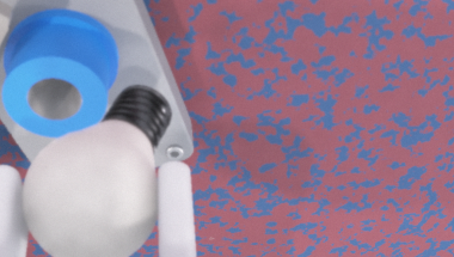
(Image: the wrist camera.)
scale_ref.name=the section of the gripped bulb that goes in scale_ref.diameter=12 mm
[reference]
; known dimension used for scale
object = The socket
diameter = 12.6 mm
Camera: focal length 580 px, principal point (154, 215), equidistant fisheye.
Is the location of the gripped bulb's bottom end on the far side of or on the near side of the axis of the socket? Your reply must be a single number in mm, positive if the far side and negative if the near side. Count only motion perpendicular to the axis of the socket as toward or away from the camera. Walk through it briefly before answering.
Leading end at (145, 107), socket at (54, 99)
Gap along the axis ≈ 11.8 mm
Pushed straight in, it lands at (144, 72)
Its miss has a component of 34.5 px to the near side
Scale that way ≈ 3.52 px/mm
Offset = 34.5 / 3.52 = 9.8 mm
Answer: -9.8

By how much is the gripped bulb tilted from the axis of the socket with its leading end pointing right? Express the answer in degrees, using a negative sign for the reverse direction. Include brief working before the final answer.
Leading end at (145, 107)
30 mm back along its center line: (81, 214)
If it were straight, that would be at (146, 227)
The difference has a component of 64.6 px left
At about 6.01 px/mm, that's 64.6 / 6.01 = 10.7 mm
Its back end leans asin(10.7 / 30) = 21° that way, so its leading end points right
Answer: 21
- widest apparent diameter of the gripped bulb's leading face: 57 px
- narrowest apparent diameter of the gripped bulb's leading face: 41 px
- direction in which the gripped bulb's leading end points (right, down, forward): [0.34, -0.71, 0.61]
